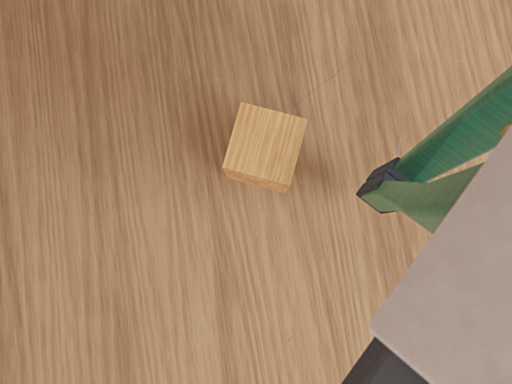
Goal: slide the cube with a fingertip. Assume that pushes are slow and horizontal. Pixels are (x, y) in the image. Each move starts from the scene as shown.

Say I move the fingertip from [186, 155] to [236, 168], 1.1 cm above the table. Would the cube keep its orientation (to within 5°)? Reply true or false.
false

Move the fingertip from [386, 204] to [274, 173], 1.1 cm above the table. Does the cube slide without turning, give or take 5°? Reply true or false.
false

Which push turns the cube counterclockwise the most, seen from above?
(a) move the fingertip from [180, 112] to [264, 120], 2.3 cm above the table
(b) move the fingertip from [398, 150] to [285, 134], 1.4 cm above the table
(b)

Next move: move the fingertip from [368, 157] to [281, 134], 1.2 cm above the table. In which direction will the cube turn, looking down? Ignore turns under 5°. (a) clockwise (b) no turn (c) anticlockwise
c

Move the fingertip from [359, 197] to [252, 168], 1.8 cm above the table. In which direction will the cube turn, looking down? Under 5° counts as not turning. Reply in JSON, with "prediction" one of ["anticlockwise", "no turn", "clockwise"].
{"prediction": "clockwise"}

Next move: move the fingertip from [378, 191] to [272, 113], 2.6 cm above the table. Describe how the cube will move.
It slides, and turns counterclockwise by about 50° (seen from above).
